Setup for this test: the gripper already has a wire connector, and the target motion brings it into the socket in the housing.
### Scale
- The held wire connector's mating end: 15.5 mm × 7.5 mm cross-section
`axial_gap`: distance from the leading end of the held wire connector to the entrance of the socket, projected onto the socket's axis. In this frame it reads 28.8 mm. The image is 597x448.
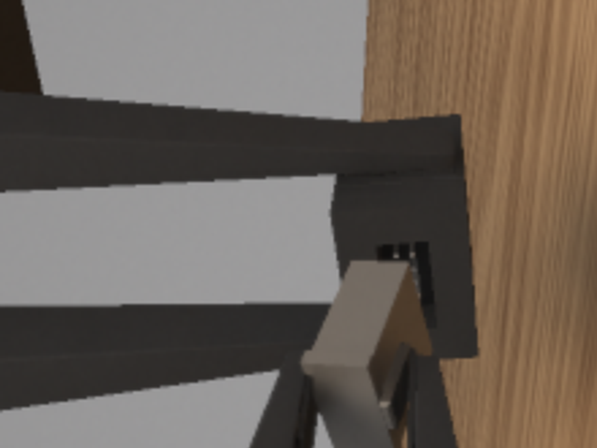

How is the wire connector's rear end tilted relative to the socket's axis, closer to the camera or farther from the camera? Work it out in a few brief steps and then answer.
Leading end at [393, 304]
10 mm back along its center line: [371, 362]
If it were straight, that would be at [391, 350]
The difference has a component of 16.1 px farther from the camera
At about 6.79 px/mm, that's 16.1 / 6.79 = 2.4 mm
Its rear end leans asin(2.4 / 10) = 14° that way, so its leading end points closer to the camera
Final answer: Farther

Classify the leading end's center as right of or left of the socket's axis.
Left

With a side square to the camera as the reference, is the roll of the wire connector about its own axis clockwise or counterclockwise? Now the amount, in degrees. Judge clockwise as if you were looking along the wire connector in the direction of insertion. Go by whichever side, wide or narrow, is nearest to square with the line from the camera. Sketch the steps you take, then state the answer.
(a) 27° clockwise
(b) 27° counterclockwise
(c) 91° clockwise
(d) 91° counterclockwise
Across its leading end, its midline runs from [366, 303] to [421, 306]
Square to the camera, that would run from [366, 294] to [421, 315]
So it's rolled about 27° counterclockwise
Final answer: b

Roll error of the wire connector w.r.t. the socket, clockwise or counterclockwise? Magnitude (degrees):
Counterclockwise, 4°

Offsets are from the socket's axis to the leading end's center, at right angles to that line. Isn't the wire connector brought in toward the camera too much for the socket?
Yes

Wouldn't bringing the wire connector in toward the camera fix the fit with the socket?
No

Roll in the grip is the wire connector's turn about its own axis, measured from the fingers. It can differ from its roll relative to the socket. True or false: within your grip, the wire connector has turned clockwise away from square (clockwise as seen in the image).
False

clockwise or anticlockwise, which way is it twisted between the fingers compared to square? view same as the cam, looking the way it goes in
anticlockwise

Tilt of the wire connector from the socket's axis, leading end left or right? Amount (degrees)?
Right, 14°

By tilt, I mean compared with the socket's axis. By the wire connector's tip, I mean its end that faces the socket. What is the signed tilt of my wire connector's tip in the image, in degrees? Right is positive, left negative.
14°

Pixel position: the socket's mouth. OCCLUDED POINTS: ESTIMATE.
[407, 288]

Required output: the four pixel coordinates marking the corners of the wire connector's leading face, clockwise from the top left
[352, 258], [409, 260], [433, 348], [379, 345]

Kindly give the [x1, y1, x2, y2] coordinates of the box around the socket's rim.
[375, 241, 437, 332]

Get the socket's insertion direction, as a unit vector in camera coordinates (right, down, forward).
[0.02, -0.52, 0.85]

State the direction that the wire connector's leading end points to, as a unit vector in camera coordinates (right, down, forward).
[0.27, -0.69, 0.68]

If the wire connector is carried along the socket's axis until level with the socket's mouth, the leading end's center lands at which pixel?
[399, 200]

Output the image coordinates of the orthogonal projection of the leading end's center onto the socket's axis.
[403, 401]

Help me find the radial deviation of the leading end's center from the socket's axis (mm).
15.5 mm
